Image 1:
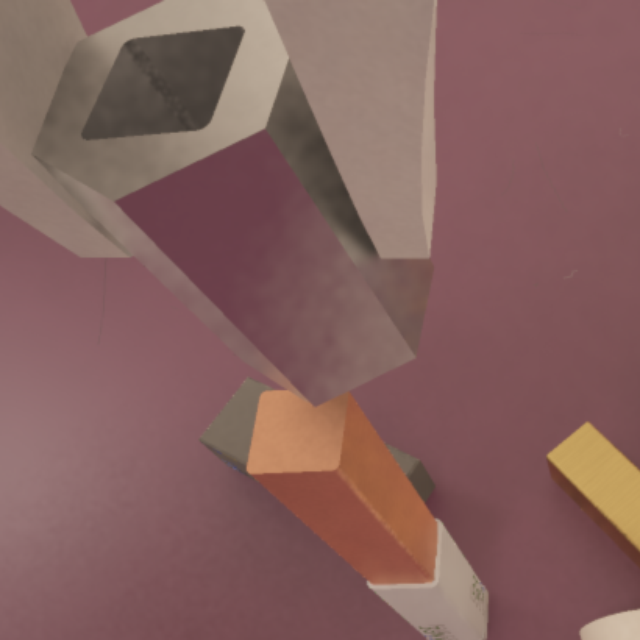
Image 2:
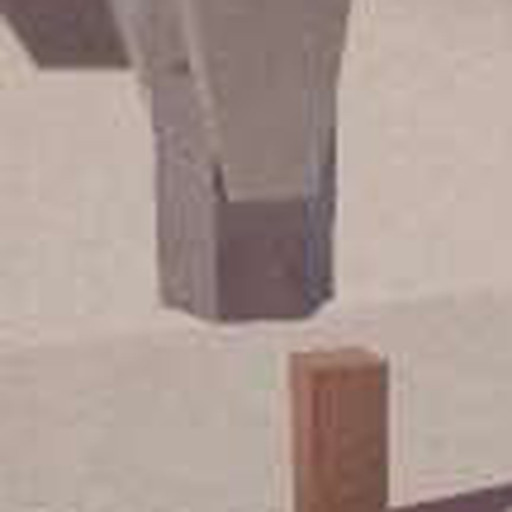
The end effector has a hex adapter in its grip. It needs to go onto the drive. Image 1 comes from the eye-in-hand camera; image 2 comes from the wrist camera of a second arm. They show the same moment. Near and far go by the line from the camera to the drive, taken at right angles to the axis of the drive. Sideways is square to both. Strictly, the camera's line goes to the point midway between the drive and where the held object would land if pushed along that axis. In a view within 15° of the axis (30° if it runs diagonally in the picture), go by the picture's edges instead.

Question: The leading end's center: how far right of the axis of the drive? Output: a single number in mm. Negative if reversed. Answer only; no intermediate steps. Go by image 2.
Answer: -14
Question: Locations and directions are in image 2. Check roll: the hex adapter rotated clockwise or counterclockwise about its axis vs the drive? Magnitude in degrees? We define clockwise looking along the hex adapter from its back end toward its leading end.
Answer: Clockwise, 6°
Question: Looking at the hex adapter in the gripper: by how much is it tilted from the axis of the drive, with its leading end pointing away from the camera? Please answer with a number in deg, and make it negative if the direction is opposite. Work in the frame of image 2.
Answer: +5
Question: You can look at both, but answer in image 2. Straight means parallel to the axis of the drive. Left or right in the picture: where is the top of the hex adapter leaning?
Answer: Right
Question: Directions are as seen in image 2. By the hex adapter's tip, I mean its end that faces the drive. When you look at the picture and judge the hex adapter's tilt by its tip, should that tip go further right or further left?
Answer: The tip should go further right.
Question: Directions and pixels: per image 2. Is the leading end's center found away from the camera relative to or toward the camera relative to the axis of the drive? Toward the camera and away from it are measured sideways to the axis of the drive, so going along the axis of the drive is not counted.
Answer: Away
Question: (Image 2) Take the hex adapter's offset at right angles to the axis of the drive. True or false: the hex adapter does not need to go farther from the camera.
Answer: True
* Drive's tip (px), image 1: (298, 429)
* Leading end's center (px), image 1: (339, 315)
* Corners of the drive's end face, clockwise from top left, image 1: (261, 391), (349, 386), (338, 470), (245, 474)
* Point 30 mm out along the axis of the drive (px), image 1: (181, 292)
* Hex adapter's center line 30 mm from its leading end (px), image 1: (204, 135)
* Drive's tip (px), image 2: (337, 357)
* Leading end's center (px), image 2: (248, 301)
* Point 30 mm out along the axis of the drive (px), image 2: (333, 167)
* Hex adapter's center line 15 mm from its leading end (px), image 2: (247, 208)
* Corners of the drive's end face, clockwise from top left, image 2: (287, 353), (361, 346), (389, 362), (312, 369)
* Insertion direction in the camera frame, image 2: [-0.01, 0.96, 0.28]
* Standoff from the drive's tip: 9 mm
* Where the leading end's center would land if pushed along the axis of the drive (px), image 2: (250, 354)
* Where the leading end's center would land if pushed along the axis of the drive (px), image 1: (361, 351)
